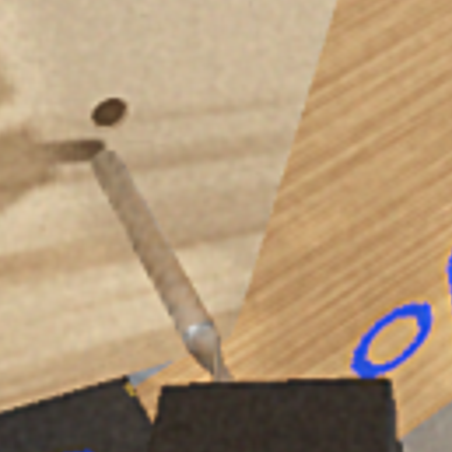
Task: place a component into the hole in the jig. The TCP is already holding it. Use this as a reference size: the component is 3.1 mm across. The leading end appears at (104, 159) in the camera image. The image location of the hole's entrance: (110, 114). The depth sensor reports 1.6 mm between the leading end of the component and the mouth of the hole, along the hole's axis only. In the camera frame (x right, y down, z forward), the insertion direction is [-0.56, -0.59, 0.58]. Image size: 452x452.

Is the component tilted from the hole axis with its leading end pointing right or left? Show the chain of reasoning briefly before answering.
Leading end at (104, 159)
20 mm back along its center line: (181, 301)
If it were straight, that would be at (191, 294)
The difference has a component of 12.1 px left
At about 11.5 px/mm, that's 12.1 / 11.5 = 1.1 mm
Its back end leans asin(1.1 / 20) = 3° that way, so its leading end points right
Answer: right
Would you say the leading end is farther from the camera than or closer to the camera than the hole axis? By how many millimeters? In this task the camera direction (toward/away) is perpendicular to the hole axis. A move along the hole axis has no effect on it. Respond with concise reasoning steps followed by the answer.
Leading end at (104, 159), hole at (110, 114)
Gap along the axis ≈ 1.6 mm
Pushed straight in, it lands at (97, 150)
Its miss has a component of 24.3 px farther from the camera
Scale that way ≈ 7.1 px/mm
Offset = 24.3 / 7.1 = 3.4 mm
Answer: 3.4 mm farther
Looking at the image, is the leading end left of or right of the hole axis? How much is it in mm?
3.0 mm left
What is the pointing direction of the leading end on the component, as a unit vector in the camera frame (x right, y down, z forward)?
[-0.52, -0.62, 0.59]
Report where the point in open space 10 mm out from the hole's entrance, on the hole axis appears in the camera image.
(151, 175)
